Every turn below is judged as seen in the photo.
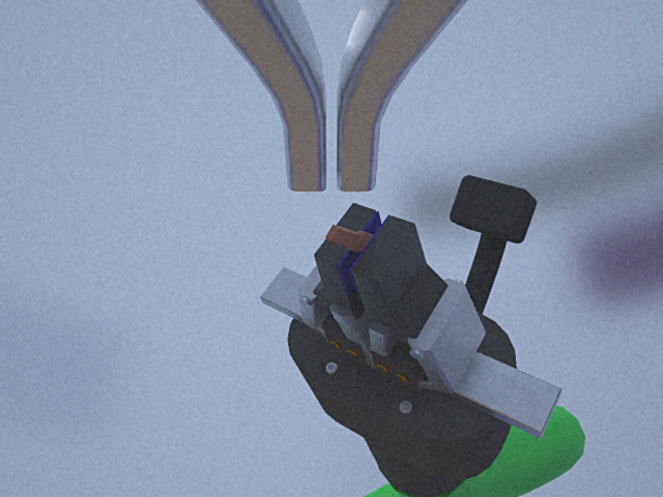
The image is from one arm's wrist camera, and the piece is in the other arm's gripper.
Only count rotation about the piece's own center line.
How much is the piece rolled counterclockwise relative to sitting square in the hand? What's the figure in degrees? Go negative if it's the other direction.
-13

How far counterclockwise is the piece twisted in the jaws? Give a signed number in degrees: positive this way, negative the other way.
-13
